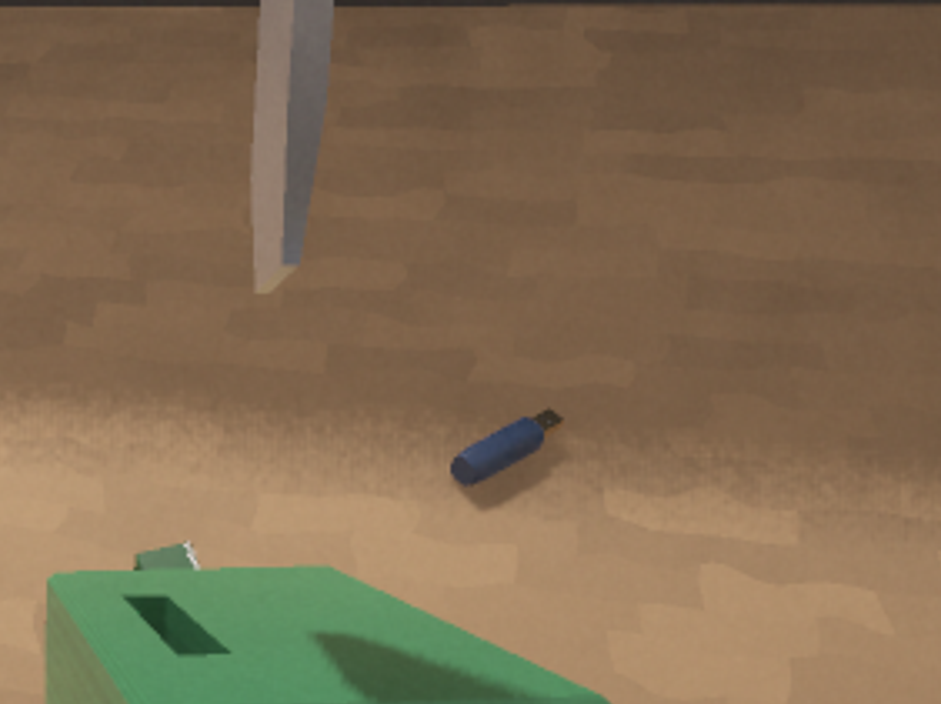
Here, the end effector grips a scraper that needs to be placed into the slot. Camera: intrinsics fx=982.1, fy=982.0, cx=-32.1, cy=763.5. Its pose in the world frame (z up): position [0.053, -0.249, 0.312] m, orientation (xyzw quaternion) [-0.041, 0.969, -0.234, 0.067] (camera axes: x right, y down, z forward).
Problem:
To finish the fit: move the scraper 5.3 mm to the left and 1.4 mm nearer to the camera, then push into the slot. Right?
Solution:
Not yet. Tilt the scraper's rear end 4° nearer to the camera, pivoting on its tip. Twist it 12° anticlockwise, as seen from its rear end. Then make that move, and push it straight in.
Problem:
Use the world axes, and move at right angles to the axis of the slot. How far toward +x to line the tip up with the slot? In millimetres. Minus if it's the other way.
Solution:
5.4
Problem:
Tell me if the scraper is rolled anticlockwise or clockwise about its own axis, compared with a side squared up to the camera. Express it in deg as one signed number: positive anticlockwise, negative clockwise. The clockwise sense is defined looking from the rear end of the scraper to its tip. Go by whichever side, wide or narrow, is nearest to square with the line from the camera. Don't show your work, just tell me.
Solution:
8
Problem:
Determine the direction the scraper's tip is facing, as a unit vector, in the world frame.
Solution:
[-0.03, 0.70, -0.72]
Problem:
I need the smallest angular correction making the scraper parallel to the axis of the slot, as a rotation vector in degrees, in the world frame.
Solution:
[-4, -1, -1]
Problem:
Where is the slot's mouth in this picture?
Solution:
[170, 621]
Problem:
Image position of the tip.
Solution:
[275, 280]
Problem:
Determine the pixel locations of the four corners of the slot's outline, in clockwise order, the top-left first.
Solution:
[121, 595], [165, 594], [232, 654], [177, 655]
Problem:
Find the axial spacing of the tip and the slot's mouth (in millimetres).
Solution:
23.4
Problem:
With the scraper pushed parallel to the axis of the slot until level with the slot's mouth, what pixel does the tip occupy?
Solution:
[243, 620]
